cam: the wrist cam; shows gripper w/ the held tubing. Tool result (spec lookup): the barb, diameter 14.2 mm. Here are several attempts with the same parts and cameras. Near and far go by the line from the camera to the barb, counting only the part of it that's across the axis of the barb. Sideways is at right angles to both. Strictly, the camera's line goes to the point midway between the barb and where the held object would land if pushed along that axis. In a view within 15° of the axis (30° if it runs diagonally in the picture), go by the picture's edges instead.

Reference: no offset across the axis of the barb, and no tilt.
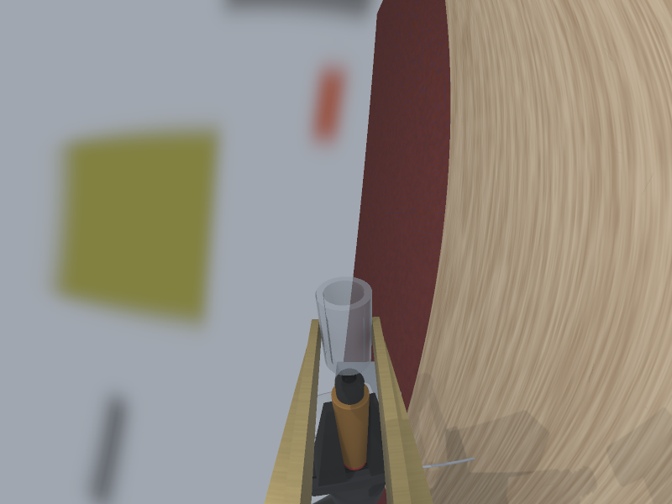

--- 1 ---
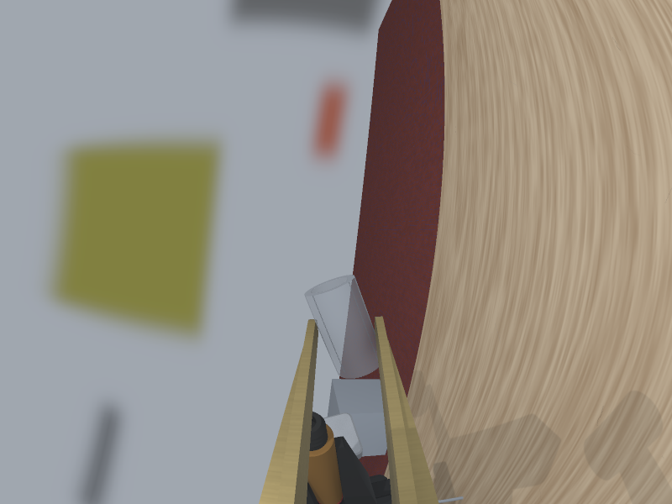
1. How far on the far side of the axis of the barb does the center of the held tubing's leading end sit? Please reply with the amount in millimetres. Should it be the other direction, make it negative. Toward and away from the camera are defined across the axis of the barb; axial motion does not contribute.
17.0
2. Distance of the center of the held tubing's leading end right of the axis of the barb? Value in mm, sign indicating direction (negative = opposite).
23.3
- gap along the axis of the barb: 13.8 mm

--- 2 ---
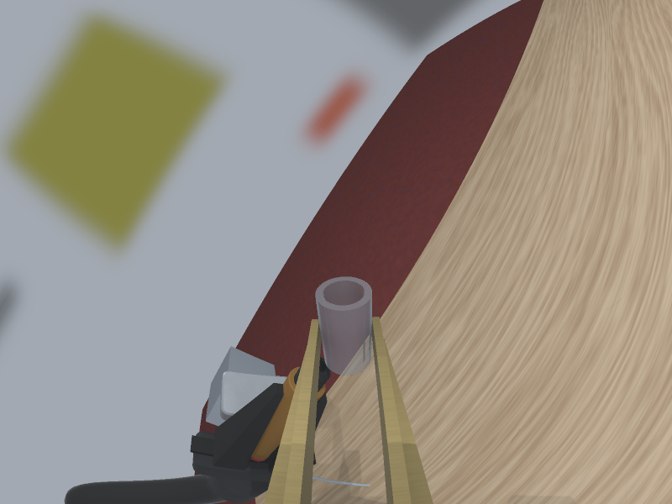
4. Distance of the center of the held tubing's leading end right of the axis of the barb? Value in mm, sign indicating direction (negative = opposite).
8.1
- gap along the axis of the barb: 11.4 mm

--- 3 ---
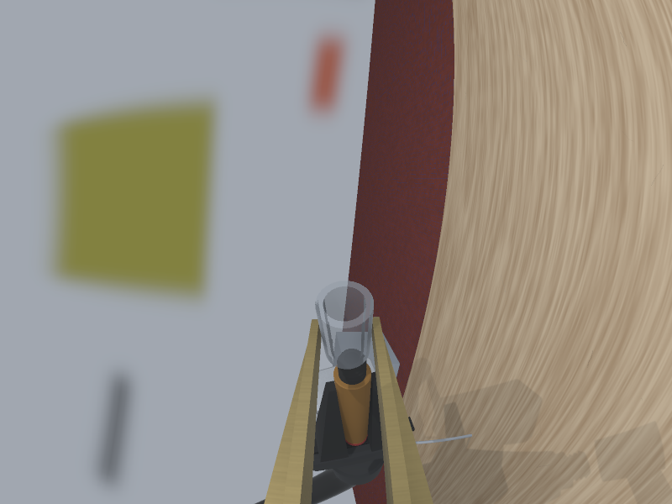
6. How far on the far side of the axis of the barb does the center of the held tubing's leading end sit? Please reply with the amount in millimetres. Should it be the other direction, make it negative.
-0.5
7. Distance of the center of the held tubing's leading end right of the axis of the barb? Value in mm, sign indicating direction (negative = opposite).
-1.7
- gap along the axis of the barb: 8.2 mm

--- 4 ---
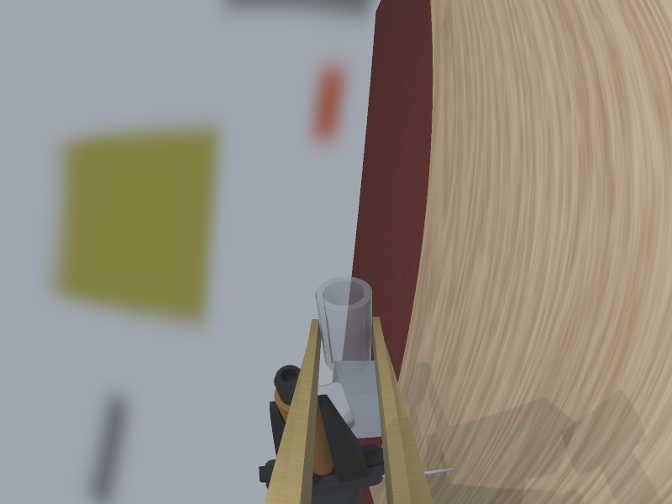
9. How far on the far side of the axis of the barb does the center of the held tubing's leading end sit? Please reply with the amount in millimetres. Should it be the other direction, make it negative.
4.1
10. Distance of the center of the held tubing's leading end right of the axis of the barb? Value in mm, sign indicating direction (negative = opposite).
25.9
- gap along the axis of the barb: 0.1 mm

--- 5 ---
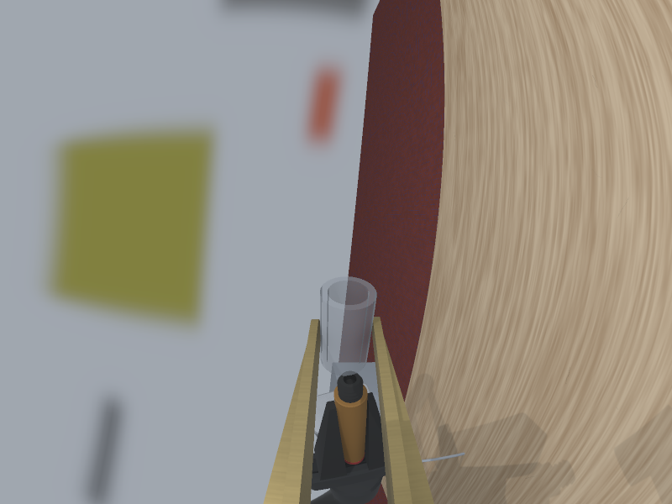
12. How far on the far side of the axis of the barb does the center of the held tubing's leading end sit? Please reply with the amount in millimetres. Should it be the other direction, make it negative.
-10.4
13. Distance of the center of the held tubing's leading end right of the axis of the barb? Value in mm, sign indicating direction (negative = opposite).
-2.4
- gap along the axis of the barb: 30.7 mm

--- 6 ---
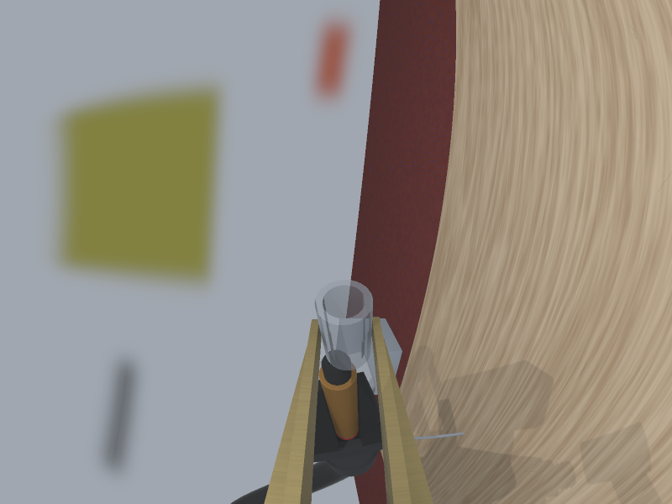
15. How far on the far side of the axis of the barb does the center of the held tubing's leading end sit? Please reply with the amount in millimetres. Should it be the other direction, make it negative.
-0.9
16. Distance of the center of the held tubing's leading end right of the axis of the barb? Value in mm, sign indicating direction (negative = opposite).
6.0
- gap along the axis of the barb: 8.1 mm

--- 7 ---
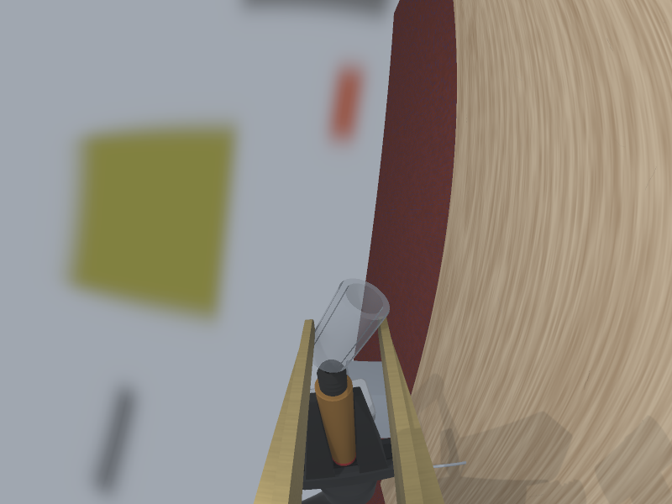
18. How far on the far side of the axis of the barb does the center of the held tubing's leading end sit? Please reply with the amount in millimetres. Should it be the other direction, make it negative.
-1.6
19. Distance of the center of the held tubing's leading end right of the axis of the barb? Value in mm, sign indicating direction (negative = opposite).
-0.3
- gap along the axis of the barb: 13.0 mm
